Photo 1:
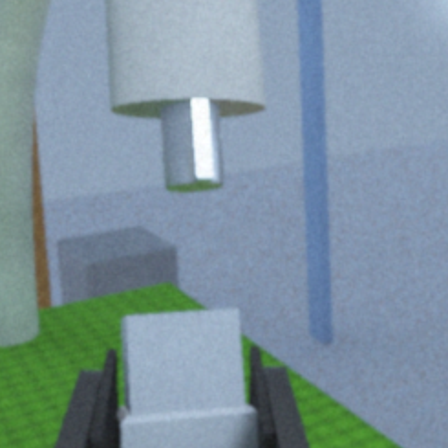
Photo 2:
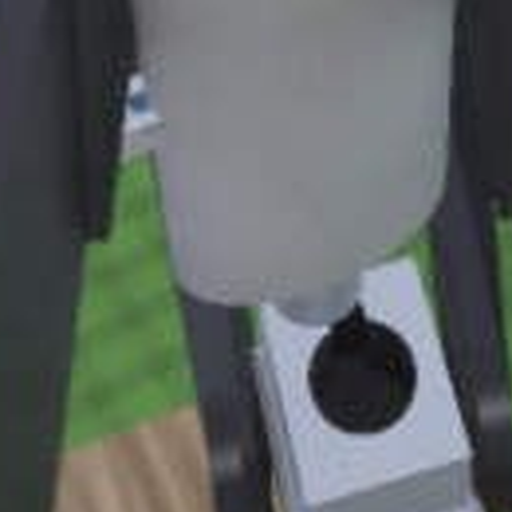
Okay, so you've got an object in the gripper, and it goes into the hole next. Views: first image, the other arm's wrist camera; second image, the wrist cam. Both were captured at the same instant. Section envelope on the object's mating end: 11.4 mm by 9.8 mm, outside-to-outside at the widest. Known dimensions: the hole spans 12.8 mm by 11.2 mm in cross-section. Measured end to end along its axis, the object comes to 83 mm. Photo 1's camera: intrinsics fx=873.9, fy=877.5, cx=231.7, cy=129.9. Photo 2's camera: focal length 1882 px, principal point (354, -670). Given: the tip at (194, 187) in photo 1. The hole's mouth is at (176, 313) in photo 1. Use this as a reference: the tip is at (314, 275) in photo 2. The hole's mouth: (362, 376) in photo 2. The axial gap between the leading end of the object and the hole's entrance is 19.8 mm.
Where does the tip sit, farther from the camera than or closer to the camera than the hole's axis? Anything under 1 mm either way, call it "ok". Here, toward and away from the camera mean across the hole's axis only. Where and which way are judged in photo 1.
closer
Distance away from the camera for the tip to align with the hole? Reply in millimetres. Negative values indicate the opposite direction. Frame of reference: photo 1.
2.2
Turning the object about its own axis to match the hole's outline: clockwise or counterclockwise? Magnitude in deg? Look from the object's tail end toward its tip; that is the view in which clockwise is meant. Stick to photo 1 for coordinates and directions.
7.8° clockwise
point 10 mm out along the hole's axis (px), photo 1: (172, 251)
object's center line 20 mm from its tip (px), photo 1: (187, 69)
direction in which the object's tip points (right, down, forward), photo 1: [0.07, 0.97, -0.22]
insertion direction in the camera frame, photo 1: [0.07, 0.97, -0.22]
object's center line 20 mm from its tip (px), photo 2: (309, 177)
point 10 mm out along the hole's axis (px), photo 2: (361, 335)
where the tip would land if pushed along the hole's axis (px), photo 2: (318, 359)
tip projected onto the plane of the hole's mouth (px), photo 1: (202, 311)
